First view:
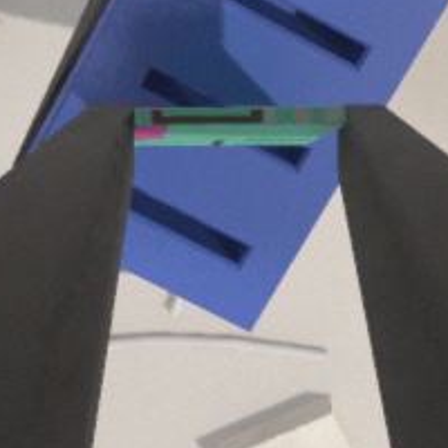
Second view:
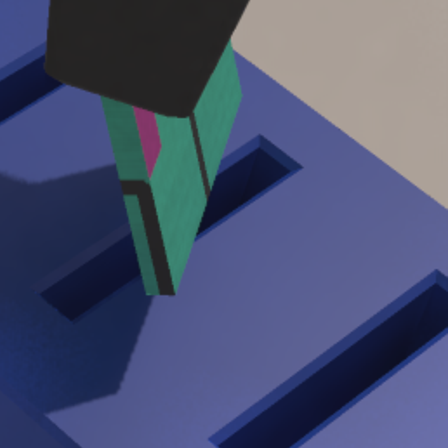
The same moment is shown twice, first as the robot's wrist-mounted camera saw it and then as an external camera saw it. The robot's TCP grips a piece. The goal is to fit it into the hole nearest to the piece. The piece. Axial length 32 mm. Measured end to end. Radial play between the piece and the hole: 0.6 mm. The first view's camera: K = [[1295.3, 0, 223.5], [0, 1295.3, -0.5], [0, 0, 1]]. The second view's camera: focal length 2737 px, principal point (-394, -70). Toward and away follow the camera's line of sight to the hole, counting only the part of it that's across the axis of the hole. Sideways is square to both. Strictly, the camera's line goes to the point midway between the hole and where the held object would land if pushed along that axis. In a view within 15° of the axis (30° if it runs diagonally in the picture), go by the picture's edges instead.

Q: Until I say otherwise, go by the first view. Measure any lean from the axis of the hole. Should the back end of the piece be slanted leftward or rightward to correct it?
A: It should be slanted leftward.
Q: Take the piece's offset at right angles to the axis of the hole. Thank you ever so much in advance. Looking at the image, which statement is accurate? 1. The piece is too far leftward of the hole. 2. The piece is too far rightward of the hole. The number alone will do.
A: 1
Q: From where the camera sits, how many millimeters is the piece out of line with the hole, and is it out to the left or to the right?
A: 0.7 mm, to the left
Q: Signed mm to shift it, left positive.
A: -0.7 mm
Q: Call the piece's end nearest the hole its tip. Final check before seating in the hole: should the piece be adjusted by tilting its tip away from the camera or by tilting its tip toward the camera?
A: It should be adjusted by tilting its tip 23° toward the camera.
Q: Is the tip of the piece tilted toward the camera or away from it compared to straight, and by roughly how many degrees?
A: Away from the camera, 23°
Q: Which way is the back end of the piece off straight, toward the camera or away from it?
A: Toward the camera, by 23°.
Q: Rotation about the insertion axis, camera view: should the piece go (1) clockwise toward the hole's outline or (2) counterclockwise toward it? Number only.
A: 1
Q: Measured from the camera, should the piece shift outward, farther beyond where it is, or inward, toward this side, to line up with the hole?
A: Inward
